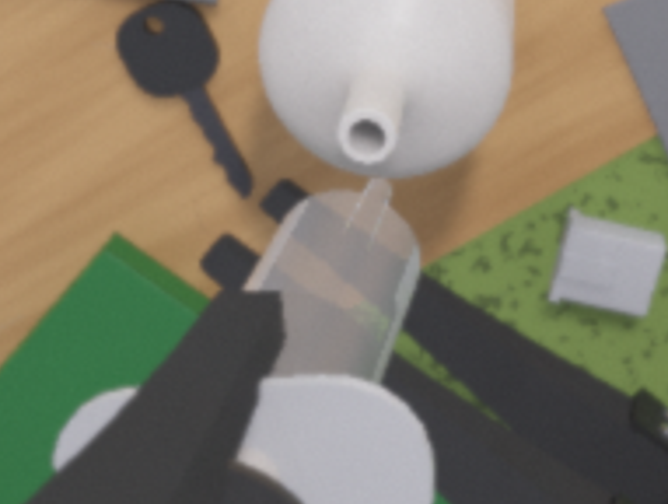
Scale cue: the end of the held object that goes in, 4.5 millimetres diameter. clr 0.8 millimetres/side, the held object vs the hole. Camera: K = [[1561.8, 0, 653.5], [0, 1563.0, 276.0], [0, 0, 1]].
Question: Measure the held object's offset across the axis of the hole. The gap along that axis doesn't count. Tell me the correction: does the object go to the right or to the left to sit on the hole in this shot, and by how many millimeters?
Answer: To the left, 3.8 millimeters

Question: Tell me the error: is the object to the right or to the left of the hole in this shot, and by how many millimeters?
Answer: To the right, 3.8 millimeters

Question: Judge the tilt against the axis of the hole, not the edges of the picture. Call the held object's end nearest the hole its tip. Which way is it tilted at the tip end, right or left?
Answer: right

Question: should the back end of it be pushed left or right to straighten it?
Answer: right

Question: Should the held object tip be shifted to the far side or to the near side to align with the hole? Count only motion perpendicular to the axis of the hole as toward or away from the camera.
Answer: far side

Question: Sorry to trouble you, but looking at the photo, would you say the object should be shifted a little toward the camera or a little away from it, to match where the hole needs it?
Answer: away

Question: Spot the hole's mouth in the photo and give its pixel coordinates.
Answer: [366, 137]

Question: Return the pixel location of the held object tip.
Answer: [379, 189]

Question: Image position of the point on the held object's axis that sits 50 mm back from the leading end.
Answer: [305, 348]

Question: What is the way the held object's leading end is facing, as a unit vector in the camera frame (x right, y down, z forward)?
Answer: [0.02, -0.43, 0.90]

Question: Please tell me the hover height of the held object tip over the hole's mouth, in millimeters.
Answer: 22.4 mm

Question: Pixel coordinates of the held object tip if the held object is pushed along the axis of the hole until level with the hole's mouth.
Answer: [391, 136]

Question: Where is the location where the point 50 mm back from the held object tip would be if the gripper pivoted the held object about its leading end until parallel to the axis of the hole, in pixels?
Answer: [344, 350]
